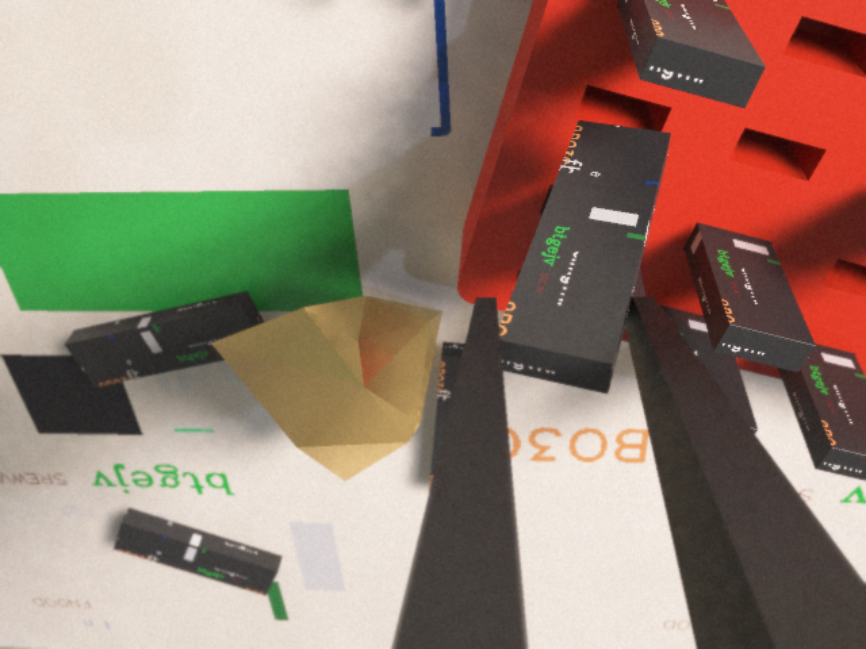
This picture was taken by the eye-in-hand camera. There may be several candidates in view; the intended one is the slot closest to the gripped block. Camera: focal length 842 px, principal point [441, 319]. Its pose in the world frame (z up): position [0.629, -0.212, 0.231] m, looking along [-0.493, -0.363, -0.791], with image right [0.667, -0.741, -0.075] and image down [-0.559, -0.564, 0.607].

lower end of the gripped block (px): [622, 141]
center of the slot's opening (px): [623, 113]
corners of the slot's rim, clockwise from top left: [587, 84], [672, 107], [657, 140], [574, 118]
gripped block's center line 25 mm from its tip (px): [601, 208]
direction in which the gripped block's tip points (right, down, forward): [0.32, -0.70, 0.64]
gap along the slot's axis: 16.0 mm
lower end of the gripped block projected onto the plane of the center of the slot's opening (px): [616, 113]
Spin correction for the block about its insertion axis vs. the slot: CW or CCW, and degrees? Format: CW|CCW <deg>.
CW 15
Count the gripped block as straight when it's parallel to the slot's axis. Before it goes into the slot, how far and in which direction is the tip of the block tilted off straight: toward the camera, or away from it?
5° toward the camera
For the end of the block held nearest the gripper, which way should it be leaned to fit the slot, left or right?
right
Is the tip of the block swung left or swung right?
It's swung right.
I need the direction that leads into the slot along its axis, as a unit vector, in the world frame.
[0.00, 0.00, -1.00]
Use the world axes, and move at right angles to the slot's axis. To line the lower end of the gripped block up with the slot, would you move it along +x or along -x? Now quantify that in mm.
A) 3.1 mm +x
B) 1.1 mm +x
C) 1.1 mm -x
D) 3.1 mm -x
B
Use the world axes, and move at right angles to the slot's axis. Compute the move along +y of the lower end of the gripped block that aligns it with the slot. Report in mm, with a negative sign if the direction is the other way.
-1.2
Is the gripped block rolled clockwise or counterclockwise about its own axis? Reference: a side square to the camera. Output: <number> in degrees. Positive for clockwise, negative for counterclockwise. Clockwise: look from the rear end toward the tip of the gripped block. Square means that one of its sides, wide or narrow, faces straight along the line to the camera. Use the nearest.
-8
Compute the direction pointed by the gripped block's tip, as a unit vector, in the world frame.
[0.29, -0.07, -0.95]
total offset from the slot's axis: 1.6 mm
